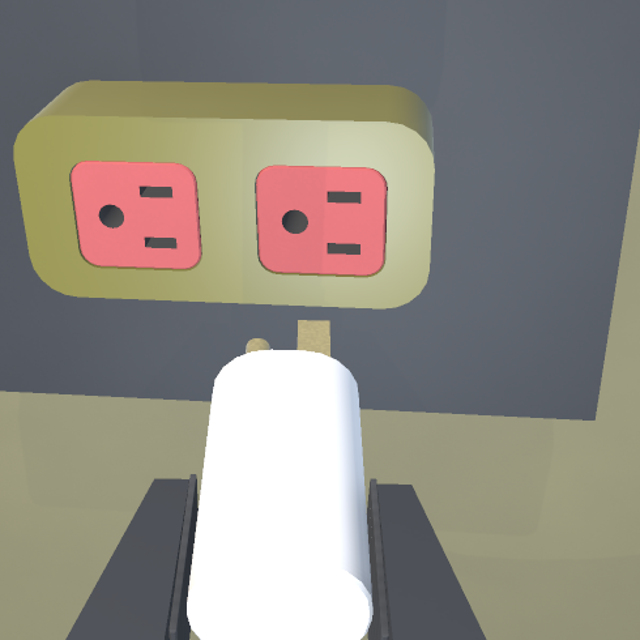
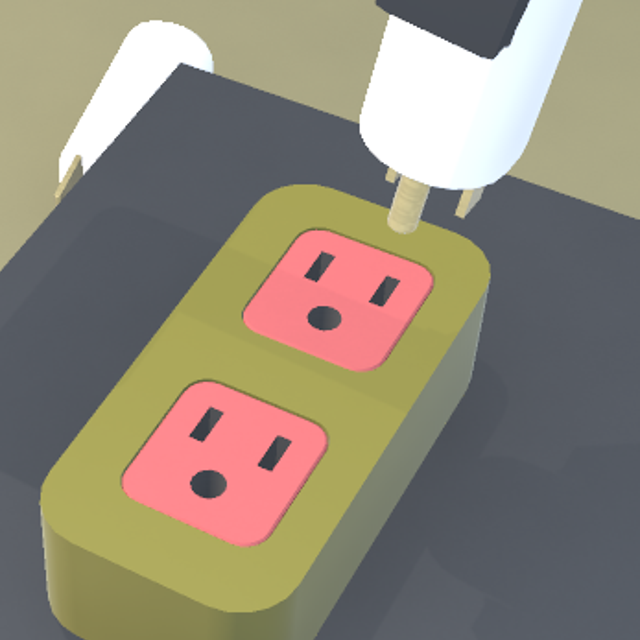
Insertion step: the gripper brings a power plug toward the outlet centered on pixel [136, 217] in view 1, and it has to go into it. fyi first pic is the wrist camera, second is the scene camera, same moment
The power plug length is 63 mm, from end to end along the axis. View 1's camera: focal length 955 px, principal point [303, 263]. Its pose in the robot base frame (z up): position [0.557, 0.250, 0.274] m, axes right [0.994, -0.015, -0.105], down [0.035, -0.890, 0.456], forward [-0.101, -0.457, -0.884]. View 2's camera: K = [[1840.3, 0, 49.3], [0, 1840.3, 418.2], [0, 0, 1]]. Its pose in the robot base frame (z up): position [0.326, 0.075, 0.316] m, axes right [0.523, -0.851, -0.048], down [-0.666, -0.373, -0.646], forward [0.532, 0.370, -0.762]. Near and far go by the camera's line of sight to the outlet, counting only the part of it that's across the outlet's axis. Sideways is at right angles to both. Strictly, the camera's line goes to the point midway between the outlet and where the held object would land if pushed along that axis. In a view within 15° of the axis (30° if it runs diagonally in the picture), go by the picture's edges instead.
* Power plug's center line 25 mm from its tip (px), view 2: [460, 82]
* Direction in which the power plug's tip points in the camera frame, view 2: [-0.10, 0.66, 0.74]

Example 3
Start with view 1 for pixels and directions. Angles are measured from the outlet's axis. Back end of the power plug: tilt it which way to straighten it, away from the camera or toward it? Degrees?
Toward the camera, 4°

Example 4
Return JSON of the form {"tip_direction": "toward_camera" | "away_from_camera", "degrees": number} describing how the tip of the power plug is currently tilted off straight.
{"tip_direction": "toward_camera", "degrees": 4}
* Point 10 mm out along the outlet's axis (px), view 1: [124, 235]
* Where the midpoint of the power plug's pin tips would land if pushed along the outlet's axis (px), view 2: [398, 339]
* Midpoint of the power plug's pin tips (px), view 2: [417, 206]
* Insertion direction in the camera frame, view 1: [0.11, -0.46, 0.88]
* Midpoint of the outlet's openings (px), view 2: [225, 459]

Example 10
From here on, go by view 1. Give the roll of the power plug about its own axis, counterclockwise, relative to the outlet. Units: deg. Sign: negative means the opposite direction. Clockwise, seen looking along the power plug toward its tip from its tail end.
-3

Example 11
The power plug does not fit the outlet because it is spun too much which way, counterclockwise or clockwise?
clockwise
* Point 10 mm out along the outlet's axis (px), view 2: [227, 420]
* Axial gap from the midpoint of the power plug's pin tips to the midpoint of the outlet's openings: 31.2 mm

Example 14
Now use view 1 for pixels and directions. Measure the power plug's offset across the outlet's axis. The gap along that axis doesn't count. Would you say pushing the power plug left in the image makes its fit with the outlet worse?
No

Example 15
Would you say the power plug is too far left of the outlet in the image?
No
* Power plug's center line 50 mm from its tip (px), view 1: [281, 544]
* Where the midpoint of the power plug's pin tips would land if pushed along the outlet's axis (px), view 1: [303, 274]
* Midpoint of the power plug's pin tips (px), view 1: [287, 346]

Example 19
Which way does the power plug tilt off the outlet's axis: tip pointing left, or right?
Left

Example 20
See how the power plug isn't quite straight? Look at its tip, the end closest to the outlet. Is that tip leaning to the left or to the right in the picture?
Left
